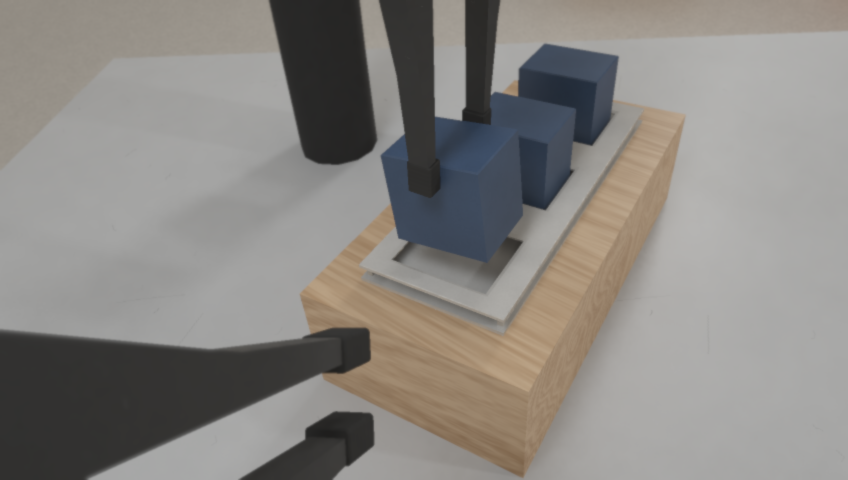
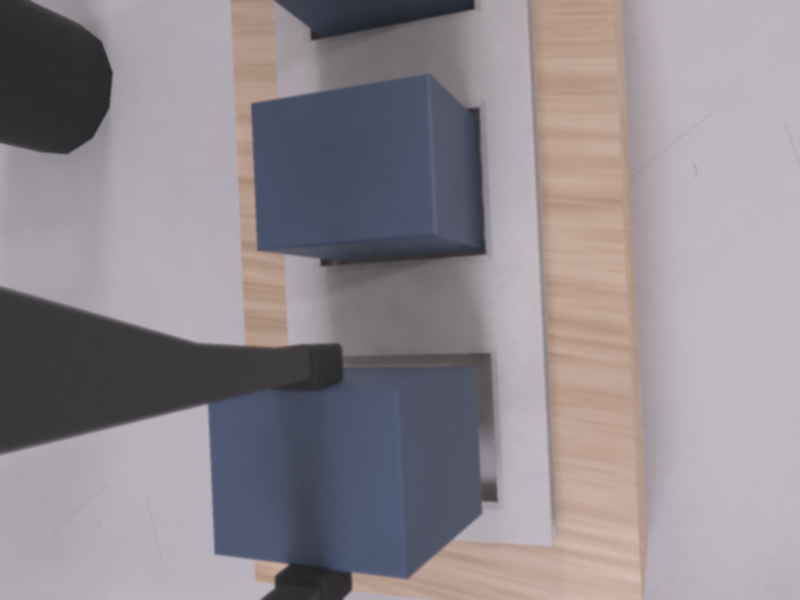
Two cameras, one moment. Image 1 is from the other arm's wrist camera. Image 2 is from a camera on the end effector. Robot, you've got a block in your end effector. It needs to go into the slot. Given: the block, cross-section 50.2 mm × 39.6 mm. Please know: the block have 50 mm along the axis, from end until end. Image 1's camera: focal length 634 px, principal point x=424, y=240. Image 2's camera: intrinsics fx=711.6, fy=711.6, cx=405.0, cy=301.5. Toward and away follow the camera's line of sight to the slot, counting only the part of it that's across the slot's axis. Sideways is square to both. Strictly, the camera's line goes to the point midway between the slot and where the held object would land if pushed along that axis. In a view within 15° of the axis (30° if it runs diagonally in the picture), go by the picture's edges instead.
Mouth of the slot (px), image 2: x=406, y=426
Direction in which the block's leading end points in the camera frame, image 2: [0.42, -0.01, 0.91]
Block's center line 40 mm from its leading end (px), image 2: x=322, y=467
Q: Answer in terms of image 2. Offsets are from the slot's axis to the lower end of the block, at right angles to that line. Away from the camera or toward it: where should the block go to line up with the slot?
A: Away from it
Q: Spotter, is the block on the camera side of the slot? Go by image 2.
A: Yes
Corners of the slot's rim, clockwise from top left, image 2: x=322, y=356, x=490, y=352, x=497, y=503, x=328, y=494
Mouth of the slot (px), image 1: x=457, y=248
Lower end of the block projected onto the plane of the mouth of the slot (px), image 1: x=461, y=250
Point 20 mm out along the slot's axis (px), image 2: x=381, y=438
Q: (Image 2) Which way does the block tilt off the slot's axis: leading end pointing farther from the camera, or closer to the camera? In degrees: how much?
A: Closer, 4°
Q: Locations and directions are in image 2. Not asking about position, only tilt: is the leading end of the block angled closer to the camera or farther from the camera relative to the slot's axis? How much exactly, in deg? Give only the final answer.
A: Closer, 4°
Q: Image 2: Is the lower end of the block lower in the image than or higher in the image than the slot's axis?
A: Lower
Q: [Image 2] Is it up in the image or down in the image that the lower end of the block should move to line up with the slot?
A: Up
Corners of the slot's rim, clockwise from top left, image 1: x=434, y=211, x=523, y=239, x=485, y=292, x=391, y=258
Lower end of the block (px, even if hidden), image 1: x=460, y=227
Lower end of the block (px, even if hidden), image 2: x=396, y=436
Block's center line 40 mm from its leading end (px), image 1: x=451, y=160
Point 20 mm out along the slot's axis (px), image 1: x=456, y=218
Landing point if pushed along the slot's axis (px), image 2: x=413, y=427
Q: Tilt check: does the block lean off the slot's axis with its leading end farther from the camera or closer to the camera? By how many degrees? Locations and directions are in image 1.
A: Closer, 2°
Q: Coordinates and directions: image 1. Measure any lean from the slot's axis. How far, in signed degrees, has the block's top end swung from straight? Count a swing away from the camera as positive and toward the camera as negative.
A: +2°
